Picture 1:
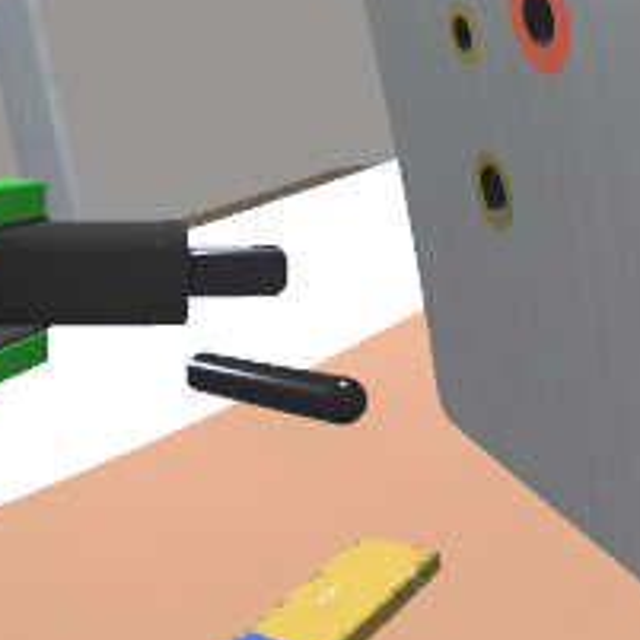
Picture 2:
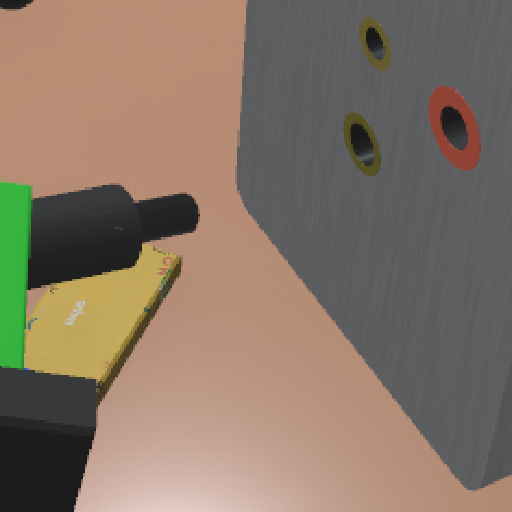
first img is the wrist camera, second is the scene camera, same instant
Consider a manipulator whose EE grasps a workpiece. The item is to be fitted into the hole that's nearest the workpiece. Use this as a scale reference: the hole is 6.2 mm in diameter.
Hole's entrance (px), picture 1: x=493, y=190
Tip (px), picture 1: x=284, y=270
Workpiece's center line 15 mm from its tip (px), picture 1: x=146, y=273
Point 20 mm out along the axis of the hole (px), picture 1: x=328, y=235
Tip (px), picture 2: x=192, y=211
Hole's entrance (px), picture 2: x=362, y=144
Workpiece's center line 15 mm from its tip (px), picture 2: x=93, y=231
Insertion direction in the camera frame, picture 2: [0.90, -0.33, 0.29]
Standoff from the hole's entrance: 25.1 mm
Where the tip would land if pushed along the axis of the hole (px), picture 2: x=352, y=152
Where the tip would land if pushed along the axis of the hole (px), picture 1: x=491, y=215
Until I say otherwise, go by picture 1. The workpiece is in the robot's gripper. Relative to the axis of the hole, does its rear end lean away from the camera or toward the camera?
Toward
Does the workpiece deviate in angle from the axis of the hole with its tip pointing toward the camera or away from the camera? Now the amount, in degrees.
3° away
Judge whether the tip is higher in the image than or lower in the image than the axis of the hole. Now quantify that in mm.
2.6 mm lower
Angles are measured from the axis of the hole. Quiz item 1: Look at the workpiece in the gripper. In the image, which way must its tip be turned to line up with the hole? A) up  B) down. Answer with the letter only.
A
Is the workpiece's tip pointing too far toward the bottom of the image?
Yes
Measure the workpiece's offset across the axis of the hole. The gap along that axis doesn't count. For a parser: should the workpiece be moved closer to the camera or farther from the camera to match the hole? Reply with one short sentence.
It should be moved closer to the camera.
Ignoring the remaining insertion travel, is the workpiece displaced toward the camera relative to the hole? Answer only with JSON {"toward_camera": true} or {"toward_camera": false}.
{"toward_camera": false}
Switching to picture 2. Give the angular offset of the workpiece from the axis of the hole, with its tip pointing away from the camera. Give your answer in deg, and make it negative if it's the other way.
+10
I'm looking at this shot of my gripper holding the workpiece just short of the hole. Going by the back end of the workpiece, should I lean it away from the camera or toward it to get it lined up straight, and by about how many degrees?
Away from the camera, 10°
